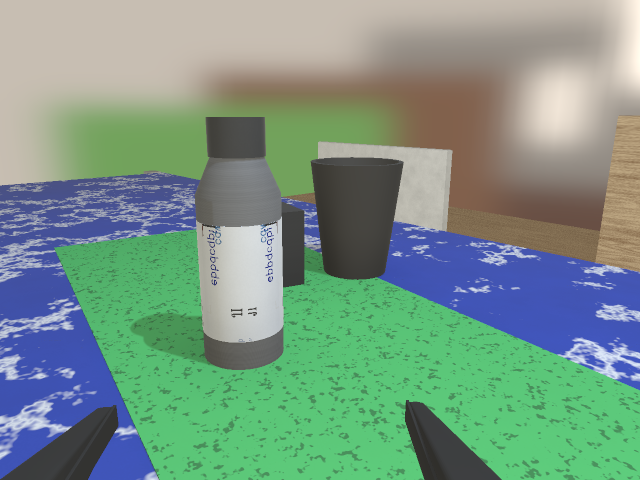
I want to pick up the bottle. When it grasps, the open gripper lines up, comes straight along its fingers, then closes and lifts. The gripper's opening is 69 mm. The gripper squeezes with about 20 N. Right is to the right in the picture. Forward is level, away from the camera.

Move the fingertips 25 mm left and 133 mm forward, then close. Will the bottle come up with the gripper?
Yes.

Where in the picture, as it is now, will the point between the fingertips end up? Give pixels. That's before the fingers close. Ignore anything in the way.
(243, 256)

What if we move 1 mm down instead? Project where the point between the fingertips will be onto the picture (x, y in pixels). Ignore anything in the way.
(263, 417)

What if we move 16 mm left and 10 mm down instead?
(200, 449)

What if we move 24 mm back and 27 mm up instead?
(243, 360)

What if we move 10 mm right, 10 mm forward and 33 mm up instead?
(305, 268)

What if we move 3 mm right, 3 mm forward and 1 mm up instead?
(276, 402)

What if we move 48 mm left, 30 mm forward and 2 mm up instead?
(112, 345)

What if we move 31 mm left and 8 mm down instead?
(138, 440)
